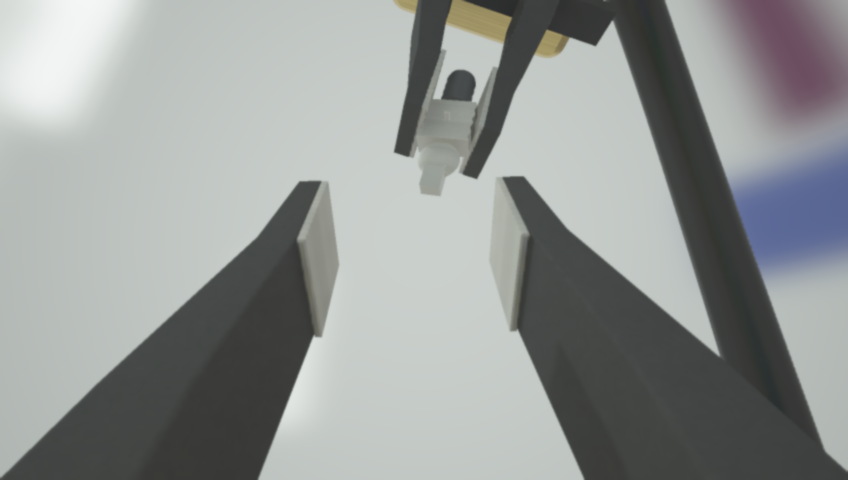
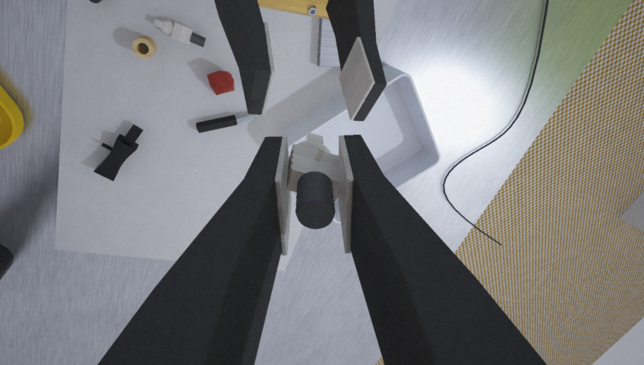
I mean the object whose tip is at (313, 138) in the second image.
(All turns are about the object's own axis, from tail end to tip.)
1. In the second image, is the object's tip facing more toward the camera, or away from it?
away
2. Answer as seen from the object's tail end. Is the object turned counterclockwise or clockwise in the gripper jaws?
clockwise
